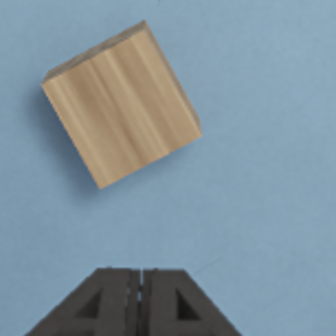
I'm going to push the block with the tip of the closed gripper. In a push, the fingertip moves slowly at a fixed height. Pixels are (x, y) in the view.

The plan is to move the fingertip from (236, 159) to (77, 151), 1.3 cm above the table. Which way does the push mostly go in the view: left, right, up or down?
left

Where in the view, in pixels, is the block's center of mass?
(123, 102)

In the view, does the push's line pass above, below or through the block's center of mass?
Below it

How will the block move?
It slides, and turns clockwise by about 25° (seen from above).
